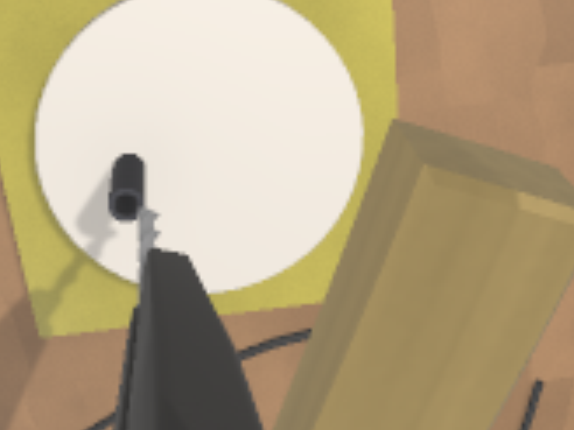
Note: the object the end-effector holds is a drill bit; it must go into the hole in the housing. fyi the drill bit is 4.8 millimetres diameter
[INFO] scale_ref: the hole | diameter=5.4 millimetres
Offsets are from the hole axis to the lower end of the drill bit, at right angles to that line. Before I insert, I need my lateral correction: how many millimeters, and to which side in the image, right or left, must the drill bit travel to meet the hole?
4.9 mm, left
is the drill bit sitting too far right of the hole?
yes
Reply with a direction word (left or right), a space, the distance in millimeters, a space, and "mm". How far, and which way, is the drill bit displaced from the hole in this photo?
right 4.9 mm
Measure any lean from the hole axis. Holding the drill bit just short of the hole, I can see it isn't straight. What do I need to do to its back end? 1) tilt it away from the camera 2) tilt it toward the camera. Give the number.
1
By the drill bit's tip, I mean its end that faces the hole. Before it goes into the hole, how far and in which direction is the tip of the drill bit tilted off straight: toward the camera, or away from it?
5° away from the camera
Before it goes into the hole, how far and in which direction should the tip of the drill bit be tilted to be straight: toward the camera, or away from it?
5° toward the camera
